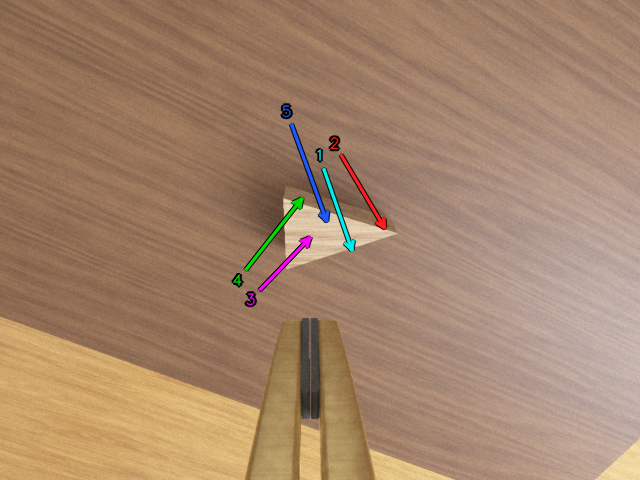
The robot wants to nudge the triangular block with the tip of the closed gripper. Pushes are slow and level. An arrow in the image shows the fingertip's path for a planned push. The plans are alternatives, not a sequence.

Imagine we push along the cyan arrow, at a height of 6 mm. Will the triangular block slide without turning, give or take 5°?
No

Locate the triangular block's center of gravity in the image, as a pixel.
(322, 226)

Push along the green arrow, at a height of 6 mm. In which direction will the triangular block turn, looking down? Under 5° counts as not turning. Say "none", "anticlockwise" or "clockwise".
clockwise
